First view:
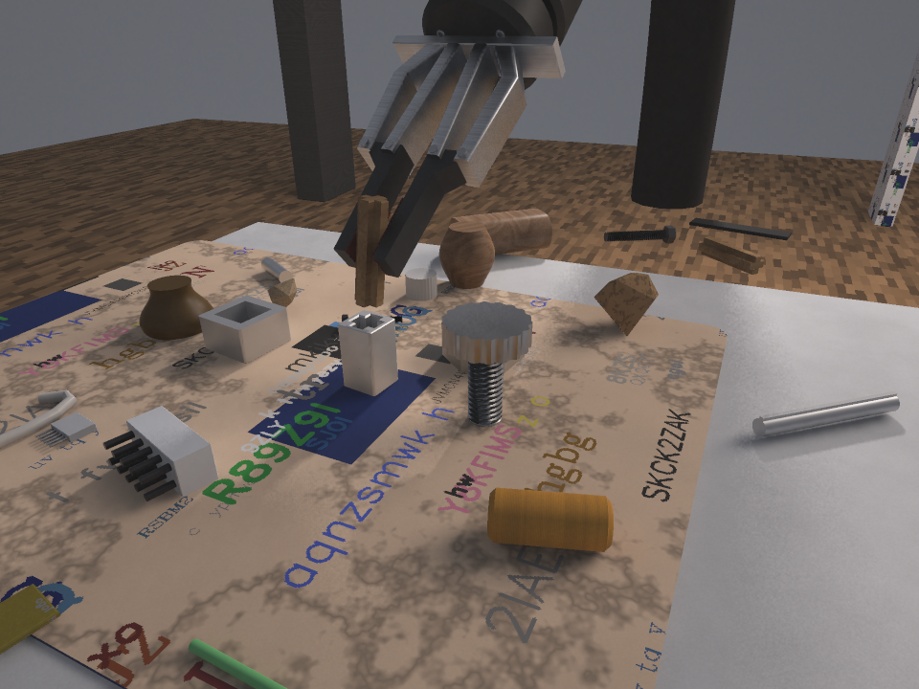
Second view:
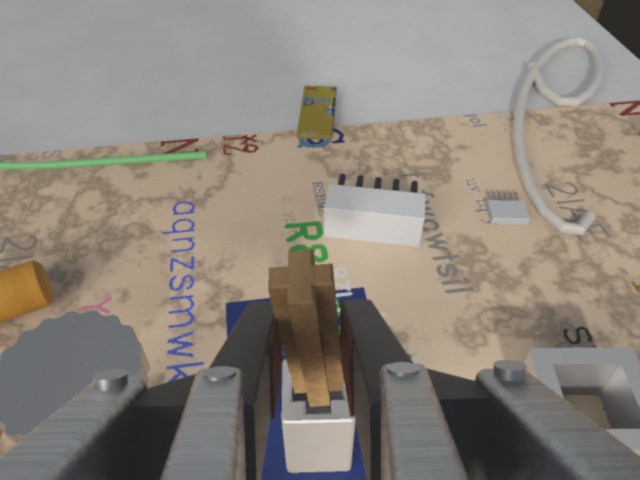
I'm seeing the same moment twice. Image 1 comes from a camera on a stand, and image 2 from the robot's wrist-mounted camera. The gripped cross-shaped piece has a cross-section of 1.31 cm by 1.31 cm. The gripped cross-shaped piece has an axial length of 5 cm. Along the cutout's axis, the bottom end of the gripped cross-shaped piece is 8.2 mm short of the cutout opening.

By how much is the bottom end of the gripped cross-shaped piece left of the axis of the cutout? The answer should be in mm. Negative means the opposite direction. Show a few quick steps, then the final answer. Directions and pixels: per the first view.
Tip at (368, 303), cutout at (366, 321)
Gap along the axis ≈ 8.2 mm
Pushed straight in, it lands at (370, 318)
Its miss has a component of 3.9 px right
Scale that way ≈ 2.1 px/mm
Offset = 3.9 / 2.1 = 1.9 mm
So: -1.9
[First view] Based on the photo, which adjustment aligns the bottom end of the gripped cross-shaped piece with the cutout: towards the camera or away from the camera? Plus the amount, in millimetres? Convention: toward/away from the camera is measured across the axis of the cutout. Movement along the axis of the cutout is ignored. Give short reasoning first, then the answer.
The first view: tip at (368, 303), cutout at (366, 321)
The second view: tip at (319, 383), cutout at (317, 387)
Let g be the gap along the axis, d the offset away from the first view's camera, and s the offset to the right in the first view
s ≈ 1.8 mm
In the first view it looks 8.5 mm out along the axis: 0.91 g + 0.42 d = 8.5
In the second view it looks 1.2 mm out along the axis: 0.49 g - 0.65 d - 0.58 s = 1.2
Solving: g = 8.1 mm, d = 2.7 mm
So: 2.7 mm towards
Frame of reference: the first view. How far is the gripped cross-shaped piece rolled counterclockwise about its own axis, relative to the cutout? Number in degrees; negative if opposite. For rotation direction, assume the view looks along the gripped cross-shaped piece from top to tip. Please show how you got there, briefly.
Across its tip, its midline runs from (359, 299) to (378, 306)
Matched to the cutout, that would run from (359, 299) to (378, 306)
So it's rolled about 0°
So: 0
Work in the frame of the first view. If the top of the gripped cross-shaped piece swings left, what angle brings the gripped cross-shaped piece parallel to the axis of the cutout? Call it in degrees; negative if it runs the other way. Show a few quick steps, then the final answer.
Tip at (368, 303)
30 mm back along its center line: (371, 242)
If it were straight, that would be at (364, 242)
The difference has a component of 7.2 px right
At about 2.22 px/mm, that's 7.2 / 2.22 = 3.2 mm
Its top leans asin(3.2 / 30) = 6° that way, so its tip points left
So: 6
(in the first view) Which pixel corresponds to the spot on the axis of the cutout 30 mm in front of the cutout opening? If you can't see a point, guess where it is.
(361, 261)
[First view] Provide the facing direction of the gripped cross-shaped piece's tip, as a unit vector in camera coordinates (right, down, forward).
[-0.10, 0.89, 0.45]
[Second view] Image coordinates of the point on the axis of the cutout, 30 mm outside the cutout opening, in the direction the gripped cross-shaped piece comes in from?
(317, 325)
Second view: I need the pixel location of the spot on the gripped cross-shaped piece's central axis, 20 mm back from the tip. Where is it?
(313, 347)
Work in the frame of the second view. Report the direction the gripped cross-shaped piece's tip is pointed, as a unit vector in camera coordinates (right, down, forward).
[0.07, 0.63, 0.78]
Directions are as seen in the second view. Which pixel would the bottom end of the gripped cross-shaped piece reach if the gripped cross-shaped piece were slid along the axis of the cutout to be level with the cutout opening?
(319, 398)
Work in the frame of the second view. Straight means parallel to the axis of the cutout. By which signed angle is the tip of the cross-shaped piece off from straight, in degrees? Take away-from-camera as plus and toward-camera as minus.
+5°
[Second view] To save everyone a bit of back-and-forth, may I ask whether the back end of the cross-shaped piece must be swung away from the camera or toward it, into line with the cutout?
Away
